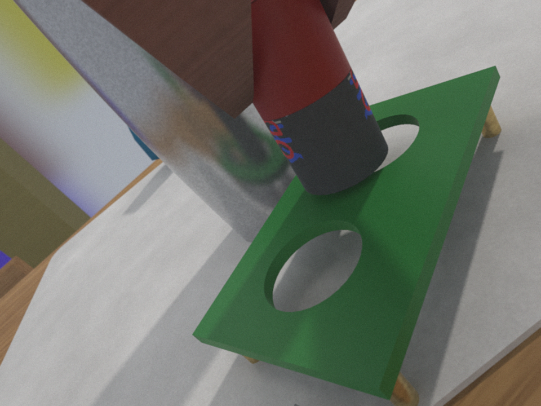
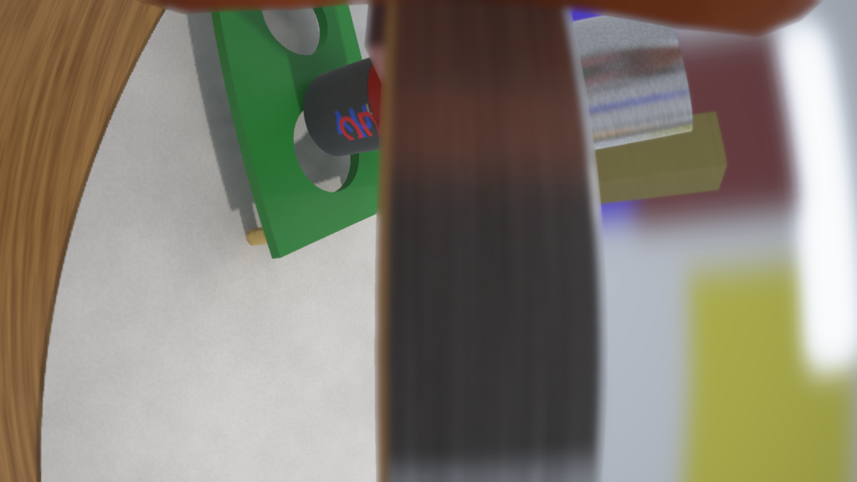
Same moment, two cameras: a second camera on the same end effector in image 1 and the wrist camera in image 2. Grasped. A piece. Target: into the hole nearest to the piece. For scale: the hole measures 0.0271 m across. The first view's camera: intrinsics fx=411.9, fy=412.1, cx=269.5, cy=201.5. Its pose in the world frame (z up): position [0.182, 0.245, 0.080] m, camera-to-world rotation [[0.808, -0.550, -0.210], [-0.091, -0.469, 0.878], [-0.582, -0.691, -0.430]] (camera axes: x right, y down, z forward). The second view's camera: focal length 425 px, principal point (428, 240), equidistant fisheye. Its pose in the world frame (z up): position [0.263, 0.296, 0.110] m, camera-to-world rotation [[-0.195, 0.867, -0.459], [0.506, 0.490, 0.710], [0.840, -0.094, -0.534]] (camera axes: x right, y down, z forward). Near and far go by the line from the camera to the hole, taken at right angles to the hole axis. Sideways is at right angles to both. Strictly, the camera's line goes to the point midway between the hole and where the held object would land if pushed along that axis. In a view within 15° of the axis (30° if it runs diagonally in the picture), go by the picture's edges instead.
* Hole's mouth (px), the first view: (373, 145)
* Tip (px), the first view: (344, 166)
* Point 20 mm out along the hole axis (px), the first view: (338, 89)
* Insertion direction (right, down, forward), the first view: [0.58, 0.69, 0.43]
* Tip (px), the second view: (335, 114)
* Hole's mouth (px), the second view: (328, 147)
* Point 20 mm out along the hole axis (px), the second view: (381, 130)
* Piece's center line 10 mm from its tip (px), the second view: (359, 107)
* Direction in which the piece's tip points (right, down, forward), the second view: [-0.83, -0.01, 0.55]
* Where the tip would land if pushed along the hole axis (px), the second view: (332, 115)
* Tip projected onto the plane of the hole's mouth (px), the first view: (347, 169)

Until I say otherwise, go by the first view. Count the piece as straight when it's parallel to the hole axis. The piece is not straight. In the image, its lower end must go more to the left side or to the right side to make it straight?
right

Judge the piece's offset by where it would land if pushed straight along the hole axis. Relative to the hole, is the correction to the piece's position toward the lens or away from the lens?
Away from the lens

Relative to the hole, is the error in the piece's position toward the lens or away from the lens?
Toward the lens

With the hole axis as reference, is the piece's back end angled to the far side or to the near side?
Far side

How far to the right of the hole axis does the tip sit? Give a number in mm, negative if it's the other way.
-9.9

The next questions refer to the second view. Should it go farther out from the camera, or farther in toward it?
Farther in toward the camera, 6.2 mm.

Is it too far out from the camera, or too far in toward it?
Too far out from the camera, 6.2 mm.
